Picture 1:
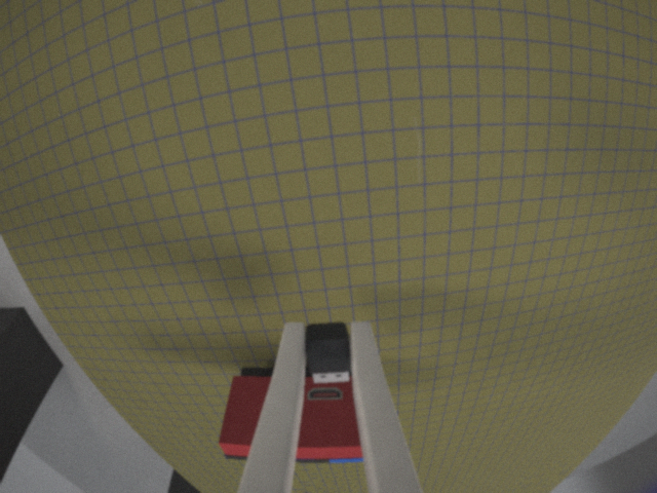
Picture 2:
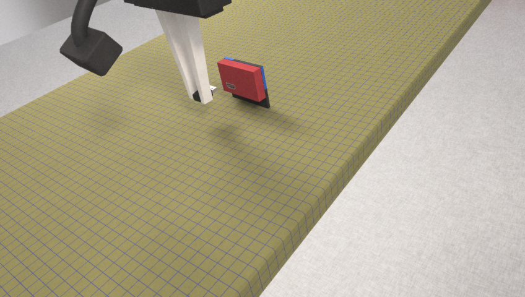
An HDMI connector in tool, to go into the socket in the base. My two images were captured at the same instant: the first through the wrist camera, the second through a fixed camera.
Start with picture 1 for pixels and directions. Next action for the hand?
Swing the HDMI connector's tail end 3° right, pivoting on its tip. Shift the HDMI connector 3 mm left and 9 mm to the far side. Then guide it straight in.

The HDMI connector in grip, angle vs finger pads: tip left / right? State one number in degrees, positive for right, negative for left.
+4
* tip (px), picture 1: (331, 378)
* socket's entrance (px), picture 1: (325, 393)
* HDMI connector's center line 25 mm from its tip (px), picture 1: (326, 335)
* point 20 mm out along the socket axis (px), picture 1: (323, 368)
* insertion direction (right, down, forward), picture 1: [0.03, 0.87, 0.50]
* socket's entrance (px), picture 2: (231, 86)
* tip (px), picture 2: (213, 87)
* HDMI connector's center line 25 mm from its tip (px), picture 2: (198, 97)
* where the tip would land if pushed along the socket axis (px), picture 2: (227, 79)
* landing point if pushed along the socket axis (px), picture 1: (332, 409)

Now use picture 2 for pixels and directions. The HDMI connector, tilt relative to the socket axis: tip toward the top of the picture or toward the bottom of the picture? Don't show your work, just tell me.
up

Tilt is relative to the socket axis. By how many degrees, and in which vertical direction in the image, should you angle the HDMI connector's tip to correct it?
2° down

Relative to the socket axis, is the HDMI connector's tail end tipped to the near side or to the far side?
near side

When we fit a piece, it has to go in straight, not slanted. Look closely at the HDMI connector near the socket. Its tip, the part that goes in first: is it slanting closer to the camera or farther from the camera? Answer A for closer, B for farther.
B
